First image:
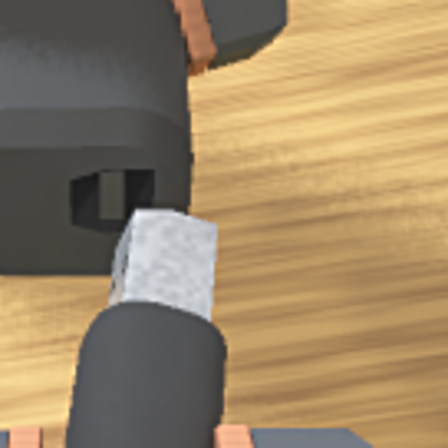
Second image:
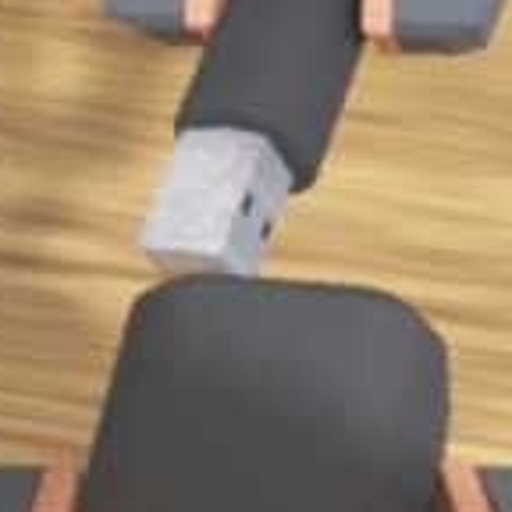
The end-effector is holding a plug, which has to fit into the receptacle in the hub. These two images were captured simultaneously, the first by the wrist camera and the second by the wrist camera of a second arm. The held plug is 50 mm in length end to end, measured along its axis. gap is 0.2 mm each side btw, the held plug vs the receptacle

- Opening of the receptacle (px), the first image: (111, 202)
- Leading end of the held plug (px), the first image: (163, 238)
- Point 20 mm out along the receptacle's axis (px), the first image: (114, 381)
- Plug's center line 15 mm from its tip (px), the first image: (148, 374)
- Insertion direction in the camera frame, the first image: [0.02, -0.78, 0.63]
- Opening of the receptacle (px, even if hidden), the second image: (241, 321)
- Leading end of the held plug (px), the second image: (196, 275)
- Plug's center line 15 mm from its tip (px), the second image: (253, 128)
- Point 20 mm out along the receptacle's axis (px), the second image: (287, 117)
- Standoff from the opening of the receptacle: 4.1 mm
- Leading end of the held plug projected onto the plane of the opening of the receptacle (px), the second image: (185, 319)
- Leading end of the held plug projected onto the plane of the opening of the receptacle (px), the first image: (162, 205)
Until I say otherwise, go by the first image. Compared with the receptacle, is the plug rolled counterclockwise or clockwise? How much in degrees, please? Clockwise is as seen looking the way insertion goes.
17.3° clockwise
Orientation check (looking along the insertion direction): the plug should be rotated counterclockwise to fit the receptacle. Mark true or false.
True
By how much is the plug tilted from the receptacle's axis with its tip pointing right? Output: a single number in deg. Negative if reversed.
7.0
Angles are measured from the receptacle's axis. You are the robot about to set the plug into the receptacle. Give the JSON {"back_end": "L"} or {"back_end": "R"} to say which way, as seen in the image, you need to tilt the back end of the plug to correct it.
{"back_end": "R"}
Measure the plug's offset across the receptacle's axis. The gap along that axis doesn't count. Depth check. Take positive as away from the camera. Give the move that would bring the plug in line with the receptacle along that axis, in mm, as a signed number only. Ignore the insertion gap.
-0.7
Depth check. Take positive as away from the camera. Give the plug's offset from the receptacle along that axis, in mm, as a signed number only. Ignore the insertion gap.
+0.7
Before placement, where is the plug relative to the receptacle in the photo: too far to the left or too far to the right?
It's too far to the right.
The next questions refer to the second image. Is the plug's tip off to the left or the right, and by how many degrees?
The left, 6.7°
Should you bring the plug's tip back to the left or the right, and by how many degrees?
The right, 6.7°
